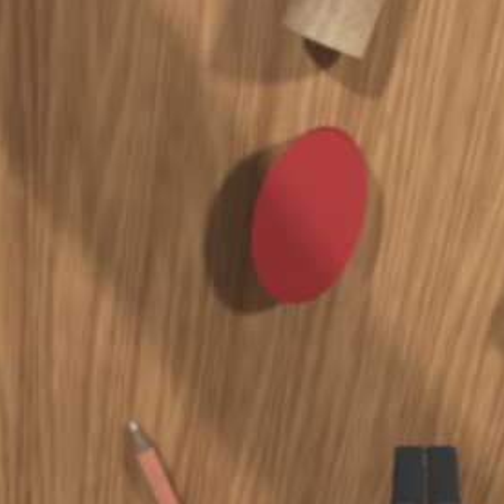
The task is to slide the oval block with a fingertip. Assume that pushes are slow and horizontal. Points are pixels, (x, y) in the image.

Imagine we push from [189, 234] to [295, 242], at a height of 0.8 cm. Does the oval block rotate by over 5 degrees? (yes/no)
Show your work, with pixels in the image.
In the image, it goes mostly right.
The center of mass is at [310, 216].
The push's line passes below the center of mass.
Pushing right, below the center of mass, turns it counterclockwise.
Answer: yes
